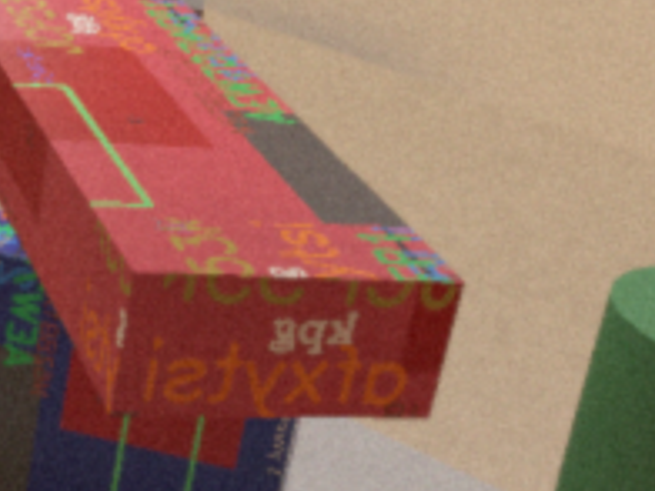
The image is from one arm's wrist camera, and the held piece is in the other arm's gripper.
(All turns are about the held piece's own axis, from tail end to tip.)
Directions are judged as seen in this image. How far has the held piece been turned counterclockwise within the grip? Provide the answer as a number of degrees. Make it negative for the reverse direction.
-2
